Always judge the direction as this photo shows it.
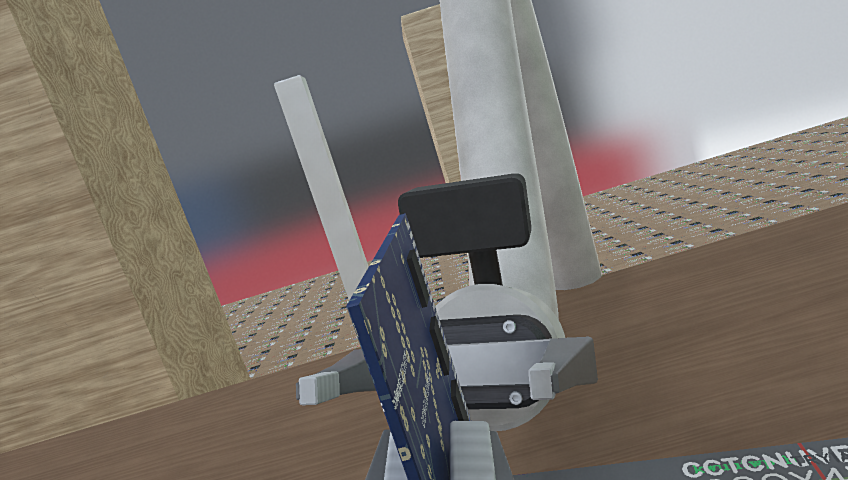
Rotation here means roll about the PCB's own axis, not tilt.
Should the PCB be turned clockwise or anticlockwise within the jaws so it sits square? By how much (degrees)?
17 deg clockwise

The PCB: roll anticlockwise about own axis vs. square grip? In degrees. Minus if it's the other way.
17
